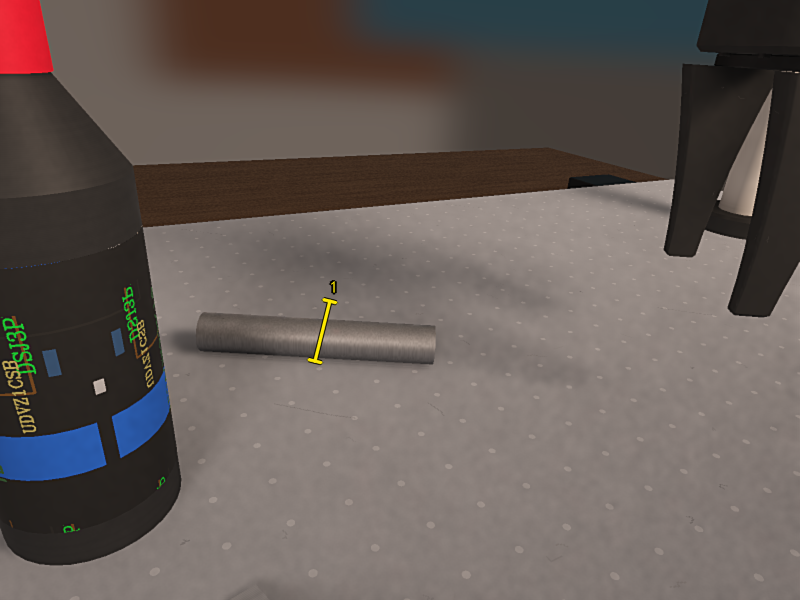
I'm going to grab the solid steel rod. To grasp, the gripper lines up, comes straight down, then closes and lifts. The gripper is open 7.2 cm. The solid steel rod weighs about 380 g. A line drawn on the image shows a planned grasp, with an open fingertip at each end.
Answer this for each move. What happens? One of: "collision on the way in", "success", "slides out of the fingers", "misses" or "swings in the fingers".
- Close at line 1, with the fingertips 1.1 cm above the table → success
